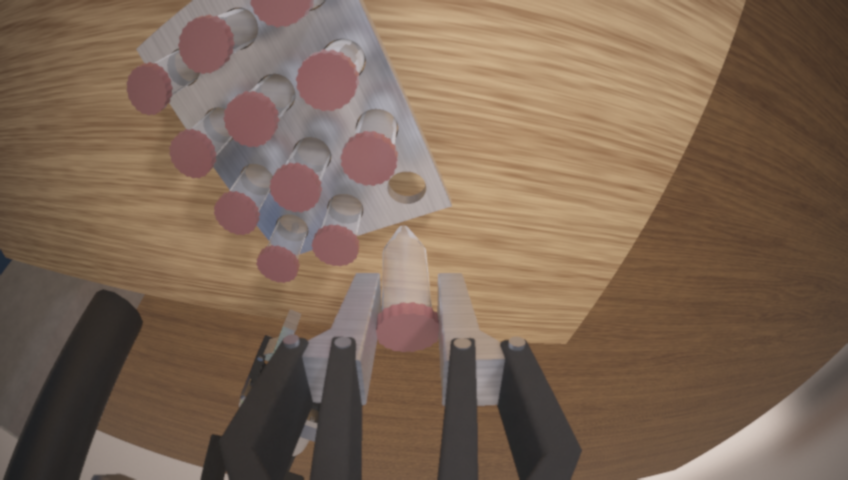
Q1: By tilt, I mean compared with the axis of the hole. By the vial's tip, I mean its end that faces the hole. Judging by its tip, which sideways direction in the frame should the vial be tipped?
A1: Right
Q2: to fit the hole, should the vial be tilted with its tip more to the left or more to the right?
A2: right
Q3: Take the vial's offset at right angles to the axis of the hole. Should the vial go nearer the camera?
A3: Yes
